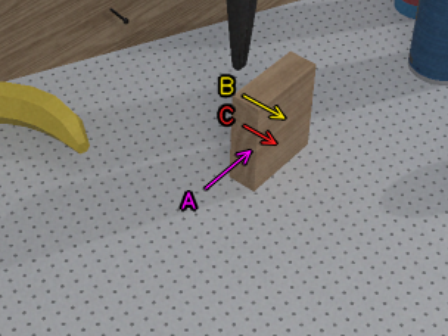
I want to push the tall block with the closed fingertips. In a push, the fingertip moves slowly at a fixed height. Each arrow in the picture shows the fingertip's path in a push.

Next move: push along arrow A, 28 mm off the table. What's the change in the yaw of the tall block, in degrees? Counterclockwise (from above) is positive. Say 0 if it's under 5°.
0
